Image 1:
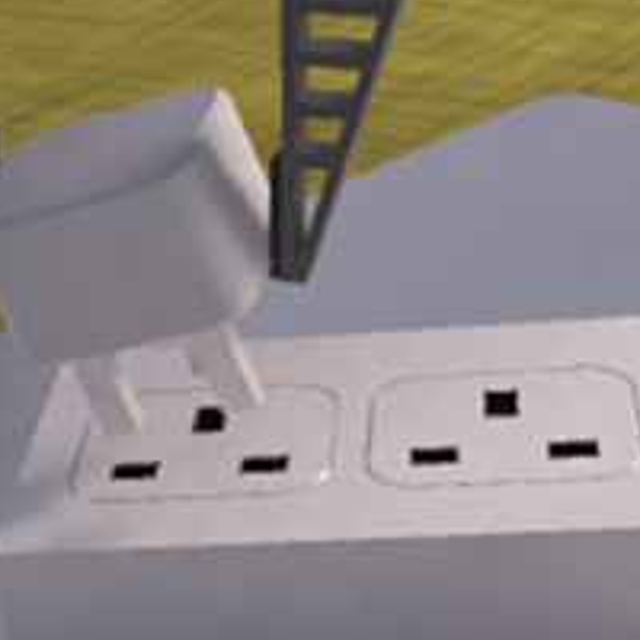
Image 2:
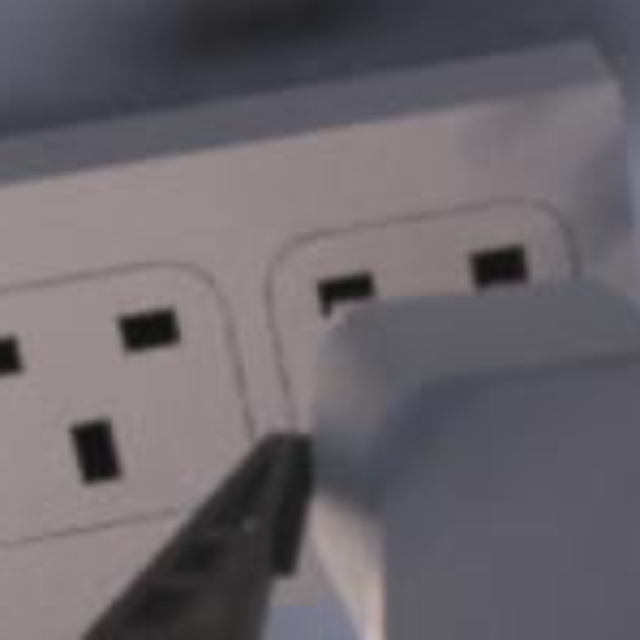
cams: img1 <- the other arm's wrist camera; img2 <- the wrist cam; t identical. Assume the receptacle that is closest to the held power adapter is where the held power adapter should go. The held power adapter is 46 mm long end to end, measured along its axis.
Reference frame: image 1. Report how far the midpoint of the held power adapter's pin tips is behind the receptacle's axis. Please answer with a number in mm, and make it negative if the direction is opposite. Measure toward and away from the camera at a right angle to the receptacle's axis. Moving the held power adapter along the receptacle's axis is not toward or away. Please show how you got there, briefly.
Image 1: leading end at (200, 387), receptacle at (205, 440)
Image 2: leading end at (433, 371), receptacle at (434, 340)
Let g be the gap along the axis, d the offset away from image 1's camera, and s the offset to the right in image 1
s ≈ 0.5 mm
In image 1 it looks 9.0 mm out along the axis: 0.88 g + 0.47 d = 9.0
In image 2 it looks 4.0 mm out along the axis: 0.44 g + 0.88 d + 0.19 s = 4.0
Solving: g = 10.7 mm, d = -0.9 mm
=> -0.9
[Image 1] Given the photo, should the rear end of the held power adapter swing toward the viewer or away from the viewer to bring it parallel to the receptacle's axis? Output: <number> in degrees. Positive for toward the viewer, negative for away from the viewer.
0
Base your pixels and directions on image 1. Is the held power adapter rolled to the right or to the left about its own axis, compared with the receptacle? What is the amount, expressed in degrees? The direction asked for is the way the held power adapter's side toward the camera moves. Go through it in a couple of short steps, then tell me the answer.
Across its leading end, its midline runs from (127, 402) to (276, 371)
Matched to the receptacle, that would run from (124, 410) to (278, 363)
So it's rolled about 10° to the left
=> 10 deg left
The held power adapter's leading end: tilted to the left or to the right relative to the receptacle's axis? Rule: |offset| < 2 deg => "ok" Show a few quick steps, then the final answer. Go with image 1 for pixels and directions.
Leading end at (200, 387)
30 mm back along its center line: (130, 238)
If it were straight, that would be at (176, 224)
The difference has a component of 48.1 px to the left
At about 6.1 px/mm, that's 48.1 / 6.1 = 7.9 mm
Its rear end leans asin(7.9 / 30) = 15° that way, so its leading end points to the right
=> right
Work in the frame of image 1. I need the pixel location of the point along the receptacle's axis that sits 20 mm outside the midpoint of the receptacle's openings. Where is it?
(190, 336)
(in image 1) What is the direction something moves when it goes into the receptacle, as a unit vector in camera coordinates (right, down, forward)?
[0.15, 0.91, 0.38]
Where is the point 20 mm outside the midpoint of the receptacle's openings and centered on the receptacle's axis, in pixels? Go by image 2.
(443, 409)
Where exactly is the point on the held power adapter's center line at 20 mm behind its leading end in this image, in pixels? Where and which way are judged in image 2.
(482, 428)
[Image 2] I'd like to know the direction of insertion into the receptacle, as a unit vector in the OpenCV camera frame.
[-0.12, -0.24, 0.96]
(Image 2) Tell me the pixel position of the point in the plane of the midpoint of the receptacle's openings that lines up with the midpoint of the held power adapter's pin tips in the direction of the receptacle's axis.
(428, 336)
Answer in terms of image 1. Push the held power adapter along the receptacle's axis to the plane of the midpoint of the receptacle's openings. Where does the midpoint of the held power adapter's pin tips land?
(208, 442)
